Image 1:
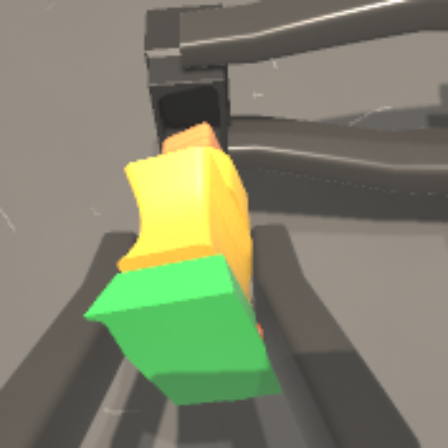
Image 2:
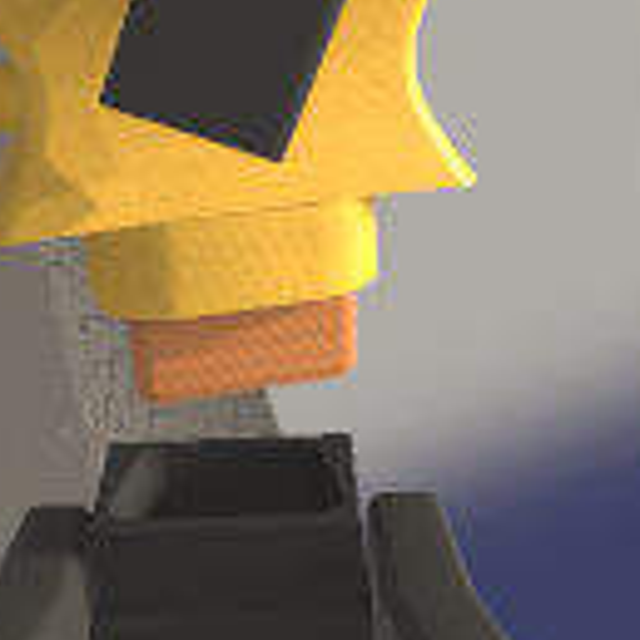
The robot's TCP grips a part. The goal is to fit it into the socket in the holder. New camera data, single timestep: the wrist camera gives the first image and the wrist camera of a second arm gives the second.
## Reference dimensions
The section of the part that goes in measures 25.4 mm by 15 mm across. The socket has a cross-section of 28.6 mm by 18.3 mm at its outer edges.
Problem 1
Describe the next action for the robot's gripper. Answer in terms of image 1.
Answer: Twist the part 14 degrees clockwise, as seen from its rear end. Shift the part 2 mm to the left and 2 mm further from the camera. Then guide it straight in.

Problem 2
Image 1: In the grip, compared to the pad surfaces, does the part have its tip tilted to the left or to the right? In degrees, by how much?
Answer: 0 degrees

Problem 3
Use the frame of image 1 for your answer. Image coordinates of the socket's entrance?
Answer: (190, 121)

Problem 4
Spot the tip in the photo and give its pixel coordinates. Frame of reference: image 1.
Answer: (197, 156)

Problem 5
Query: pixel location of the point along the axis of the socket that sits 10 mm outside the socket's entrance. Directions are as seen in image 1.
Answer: (191, 145)

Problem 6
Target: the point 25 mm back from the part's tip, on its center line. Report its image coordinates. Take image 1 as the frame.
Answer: (199, 226)

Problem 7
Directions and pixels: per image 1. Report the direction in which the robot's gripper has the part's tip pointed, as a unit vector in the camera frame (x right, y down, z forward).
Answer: [0.05, -0.83, 0.55]

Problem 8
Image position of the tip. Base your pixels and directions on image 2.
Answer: (236, 365)

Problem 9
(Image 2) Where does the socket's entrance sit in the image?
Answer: (226, 478)

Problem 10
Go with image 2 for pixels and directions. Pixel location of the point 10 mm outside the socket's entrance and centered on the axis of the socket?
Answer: (221, 407)

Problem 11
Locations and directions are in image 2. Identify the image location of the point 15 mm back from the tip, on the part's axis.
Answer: (227, 245)

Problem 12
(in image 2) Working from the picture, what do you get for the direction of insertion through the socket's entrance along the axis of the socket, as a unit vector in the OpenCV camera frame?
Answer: [0.11, 0.83, 0.54]

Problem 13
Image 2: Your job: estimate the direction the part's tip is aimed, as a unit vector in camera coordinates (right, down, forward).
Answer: [0.11, 0.83, 0.54]

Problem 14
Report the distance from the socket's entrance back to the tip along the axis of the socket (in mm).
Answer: 17

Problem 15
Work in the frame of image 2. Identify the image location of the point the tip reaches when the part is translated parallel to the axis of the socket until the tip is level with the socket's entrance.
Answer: (244, 485)

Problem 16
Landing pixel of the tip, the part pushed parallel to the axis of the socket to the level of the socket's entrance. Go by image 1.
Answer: (196, 116)
